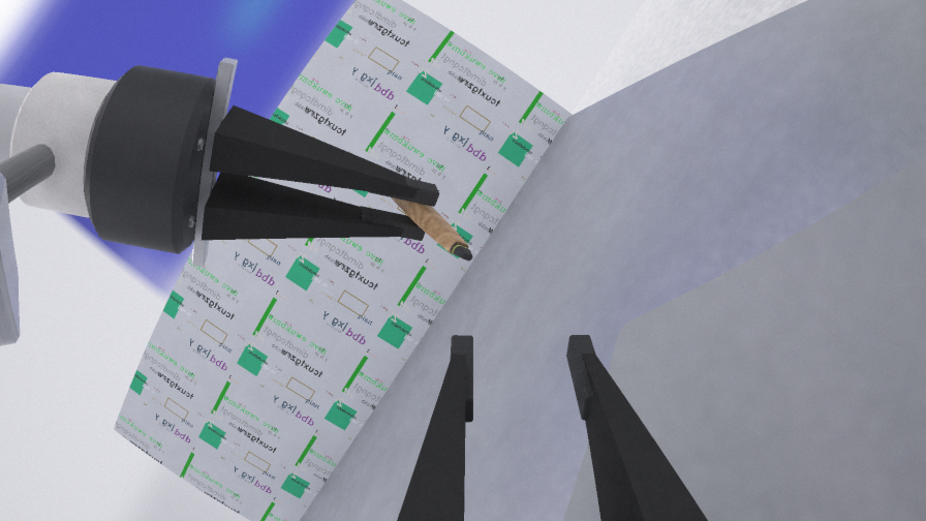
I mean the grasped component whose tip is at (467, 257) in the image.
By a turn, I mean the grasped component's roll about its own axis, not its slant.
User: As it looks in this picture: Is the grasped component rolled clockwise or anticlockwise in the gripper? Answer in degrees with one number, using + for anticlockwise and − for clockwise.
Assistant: -18

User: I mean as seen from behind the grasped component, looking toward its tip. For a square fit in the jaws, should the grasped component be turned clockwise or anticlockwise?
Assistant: clockwise

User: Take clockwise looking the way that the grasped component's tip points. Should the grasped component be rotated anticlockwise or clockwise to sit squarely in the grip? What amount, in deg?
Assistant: clockwise, 18°

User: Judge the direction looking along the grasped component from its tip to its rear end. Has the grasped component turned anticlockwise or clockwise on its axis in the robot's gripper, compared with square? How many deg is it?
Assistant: clockwise, 18°
